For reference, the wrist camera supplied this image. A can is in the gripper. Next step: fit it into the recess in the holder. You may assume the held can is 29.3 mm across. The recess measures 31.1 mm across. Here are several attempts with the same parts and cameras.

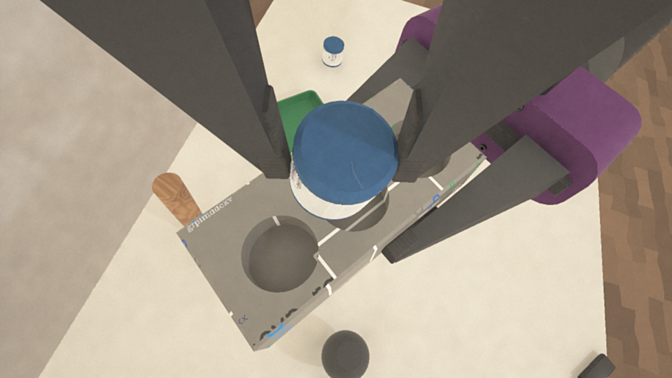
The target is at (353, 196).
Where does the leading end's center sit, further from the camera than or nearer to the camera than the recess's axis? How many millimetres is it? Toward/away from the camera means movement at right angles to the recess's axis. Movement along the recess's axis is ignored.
nearer, 4.0 mm
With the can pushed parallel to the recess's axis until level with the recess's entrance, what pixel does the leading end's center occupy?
(331, 204)

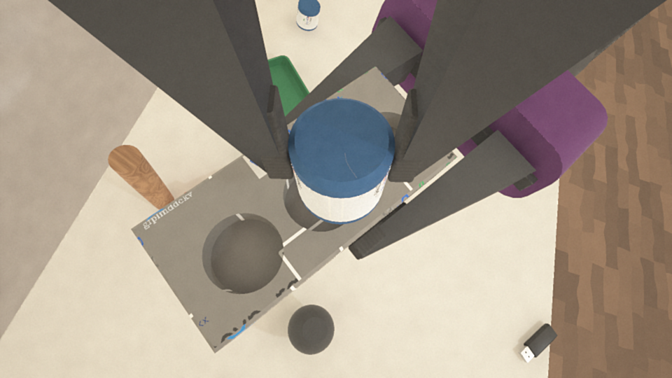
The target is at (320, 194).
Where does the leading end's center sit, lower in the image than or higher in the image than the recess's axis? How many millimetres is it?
lower, 2.3 mm
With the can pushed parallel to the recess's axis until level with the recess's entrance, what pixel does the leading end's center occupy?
(335, 200)

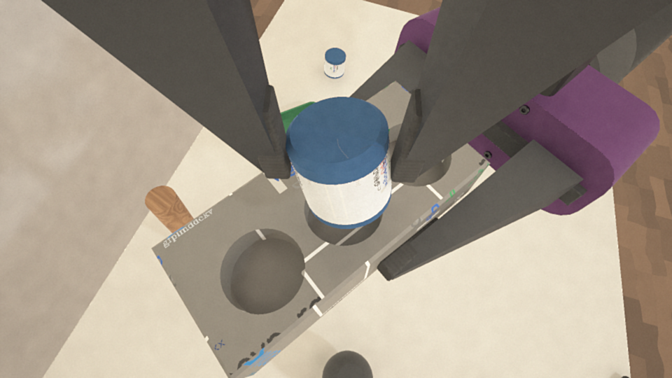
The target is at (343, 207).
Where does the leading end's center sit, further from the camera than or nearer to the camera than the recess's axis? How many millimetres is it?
nearer, 1.1 mm
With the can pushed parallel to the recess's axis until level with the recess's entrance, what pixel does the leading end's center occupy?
(349, 209)

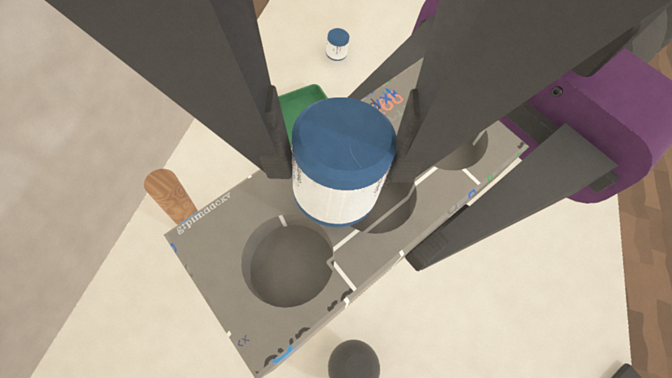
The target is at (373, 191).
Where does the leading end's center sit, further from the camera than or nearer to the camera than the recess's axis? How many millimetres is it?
nearer, 2.6 mm
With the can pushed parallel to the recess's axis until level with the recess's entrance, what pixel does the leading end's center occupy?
(334, 193)

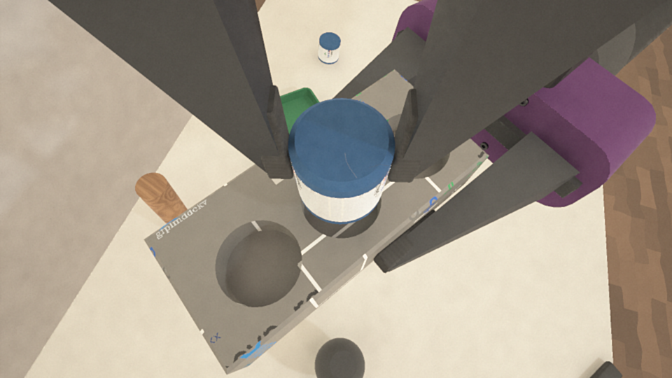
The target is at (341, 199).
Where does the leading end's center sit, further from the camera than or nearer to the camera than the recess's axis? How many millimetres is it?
further, 0.7 mm
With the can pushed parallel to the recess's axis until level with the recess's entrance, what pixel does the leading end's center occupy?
(340, 197)

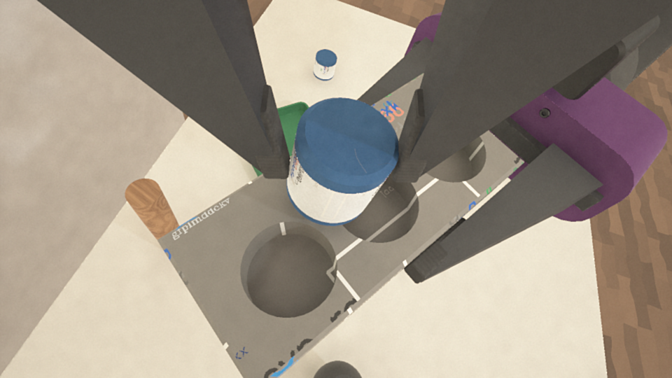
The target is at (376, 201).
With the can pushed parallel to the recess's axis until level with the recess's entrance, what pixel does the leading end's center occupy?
(327, 191)

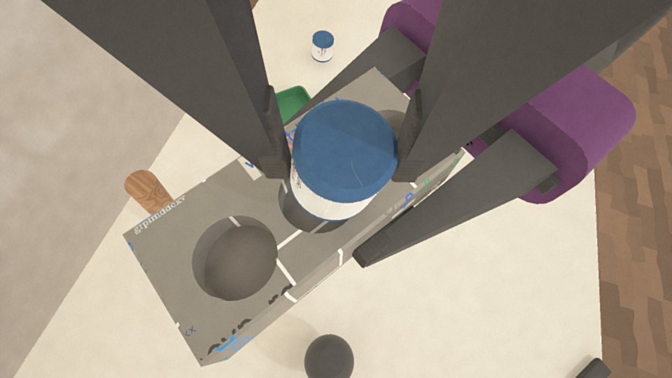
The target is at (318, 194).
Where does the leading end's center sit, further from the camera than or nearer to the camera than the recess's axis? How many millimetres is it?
nearer, 0.6 mm
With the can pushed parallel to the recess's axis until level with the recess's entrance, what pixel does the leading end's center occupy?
(331, 194)
